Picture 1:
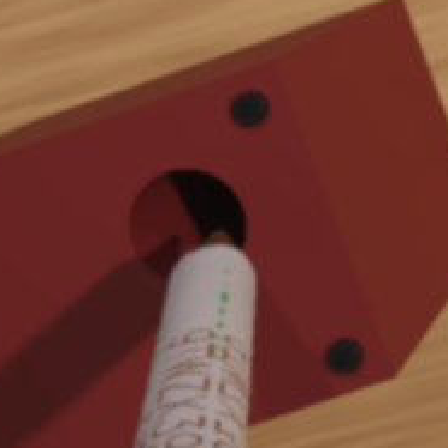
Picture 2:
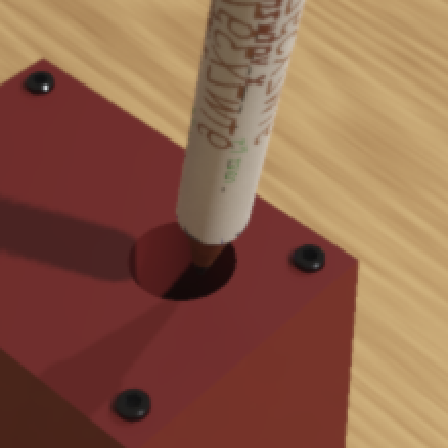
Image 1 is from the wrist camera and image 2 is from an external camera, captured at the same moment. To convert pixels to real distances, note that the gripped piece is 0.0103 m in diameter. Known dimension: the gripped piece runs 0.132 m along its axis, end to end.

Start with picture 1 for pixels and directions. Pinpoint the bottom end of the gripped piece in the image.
(220, 230)
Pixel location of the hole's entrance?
(187, 226)
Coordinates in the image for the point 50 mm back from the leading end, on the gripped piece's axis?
(199, 381)
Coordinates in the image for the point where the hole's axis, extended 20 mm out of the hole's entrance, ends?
(124, 272)
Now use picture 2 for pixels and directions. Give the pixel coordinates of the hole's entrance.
(182, 260)
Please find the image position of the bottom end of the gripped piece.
(200, 271)
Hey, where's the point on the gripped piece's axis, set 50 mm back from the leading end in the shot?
(234, 106)
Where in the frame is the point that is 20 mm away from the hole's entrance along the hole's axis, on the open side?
(178, 167)
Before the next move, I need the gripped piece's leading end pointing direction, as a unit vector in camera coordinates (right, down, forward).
[-0.12, 0.49, 0.86]
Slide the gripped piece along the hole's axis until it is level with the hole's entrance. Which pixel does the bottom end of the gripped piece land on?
(200, 283)
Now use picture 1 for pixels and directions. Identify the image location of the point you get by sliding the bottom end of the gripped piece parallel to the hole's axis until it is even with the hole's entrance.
(227, 224)
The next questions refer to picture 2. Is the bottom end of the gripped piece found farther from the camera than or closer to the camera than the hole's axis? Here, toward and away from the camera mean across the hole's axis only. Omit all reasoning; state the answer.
Closer
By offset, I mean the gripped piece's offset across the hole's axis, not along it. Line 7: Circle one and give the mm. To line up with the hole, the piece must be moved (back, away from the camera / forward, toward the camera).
Back, away from the camera, 5.0 mm
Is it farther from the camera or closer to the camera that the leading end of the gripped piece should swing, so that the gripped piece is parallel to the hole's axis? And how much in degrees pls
Closer, 18°
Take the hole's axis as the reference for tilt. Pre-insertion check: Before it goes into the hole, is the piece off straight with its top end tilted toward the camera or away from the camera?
Its top end is tilted 18° toward the camera.
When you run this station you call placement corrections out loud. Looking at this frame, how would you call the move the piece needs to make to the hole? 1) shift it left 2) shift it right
1
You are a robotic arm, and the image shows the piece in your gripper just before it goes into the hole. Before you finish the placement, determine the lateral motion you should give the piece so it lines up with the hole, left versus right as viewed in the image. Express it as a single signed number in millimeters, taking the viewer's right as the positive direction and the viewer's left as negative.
-2.6 mm
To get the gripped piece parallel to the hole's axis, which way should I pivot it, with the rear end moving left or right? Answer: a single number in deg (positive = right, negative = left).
-5
